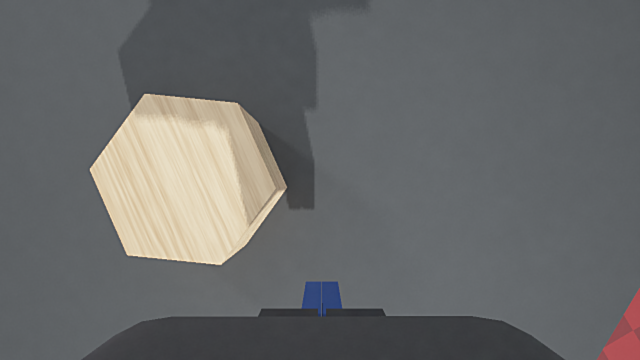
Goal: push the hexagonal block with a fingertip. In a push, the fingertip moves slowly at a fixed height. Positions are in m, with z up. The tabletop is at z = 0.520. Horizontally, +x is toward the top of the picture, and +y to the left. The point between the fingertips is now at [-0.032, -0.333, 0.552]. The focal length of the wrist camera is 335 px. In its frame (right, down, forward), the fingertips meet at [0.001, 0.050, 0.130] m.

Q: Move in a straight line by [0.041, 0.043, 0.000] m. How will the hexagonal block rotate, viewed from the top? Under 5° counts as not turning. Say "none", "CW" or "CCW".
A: none

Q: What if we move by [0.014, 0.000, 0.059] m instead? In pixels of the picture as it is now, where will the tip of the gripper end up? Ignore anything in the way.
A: [322, 346]

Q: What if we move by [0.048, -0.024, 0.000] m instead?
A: [383, 183]

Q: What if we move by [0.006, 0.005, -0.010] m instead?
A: [309, 283]
